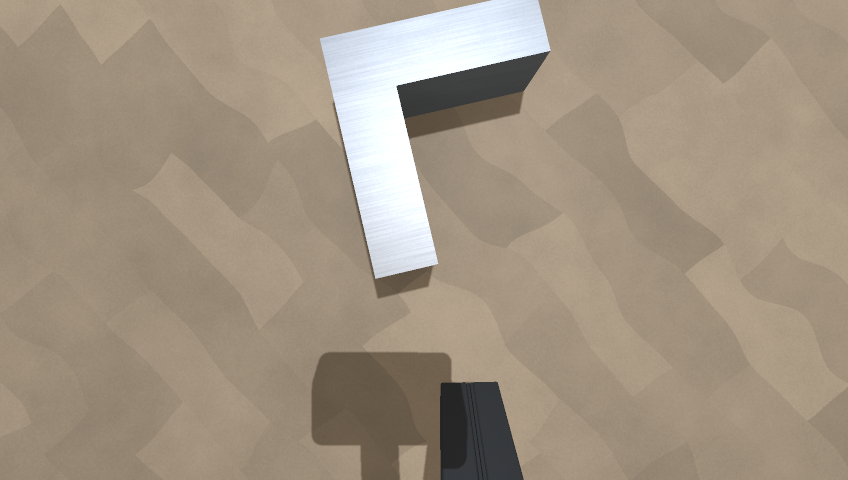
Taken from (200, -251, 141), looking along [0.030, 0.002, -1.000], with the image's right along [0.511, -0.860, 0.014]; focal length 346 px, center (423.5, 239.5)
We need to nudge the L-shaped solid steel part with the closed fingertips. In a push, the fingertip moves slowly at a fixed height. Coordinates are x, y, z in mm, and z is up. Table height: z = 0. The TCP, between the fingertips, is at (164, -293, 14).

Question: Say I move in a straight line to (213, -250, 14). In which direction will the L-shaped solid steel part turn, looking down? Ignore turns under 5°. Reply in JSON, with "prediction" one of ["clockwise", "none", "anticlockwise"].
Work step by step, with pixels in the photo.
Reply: The push goes from (468, 393) to (434, 217).
In the photo, it goes mostly up.
The center of mass is at (414, 122).
The push's line passes through the center of mass.
Pushing up, through the center of mass, slides it with almost no turn.
Answer: {"prediction": "none"}

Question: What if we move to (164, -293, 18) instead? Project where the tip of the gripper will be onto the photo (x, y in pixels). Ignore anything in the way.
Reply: (469, 398)

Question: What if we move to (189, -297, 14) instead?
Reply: (511, 339)

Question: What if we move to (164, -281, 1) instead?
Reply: (436, 363)
